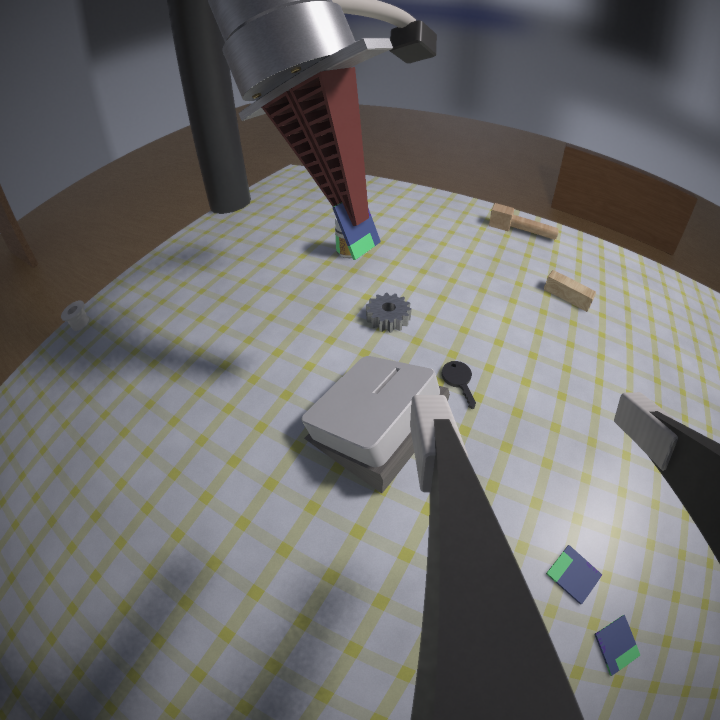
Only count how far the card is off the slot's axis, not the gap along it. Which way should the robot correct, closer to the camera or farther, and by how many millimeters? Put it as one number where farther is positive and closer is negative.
-13.1 mm
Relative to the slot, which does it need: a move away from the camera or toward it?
toward
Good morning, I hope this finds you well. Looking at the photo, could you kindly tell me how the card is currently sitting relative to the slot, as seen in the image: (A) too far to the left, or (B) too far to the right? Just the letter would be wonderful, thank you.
B
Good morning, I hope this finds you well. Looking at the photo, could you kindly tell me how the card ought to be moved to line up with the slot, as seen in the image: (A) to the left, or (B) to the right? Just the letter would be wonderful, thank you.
A
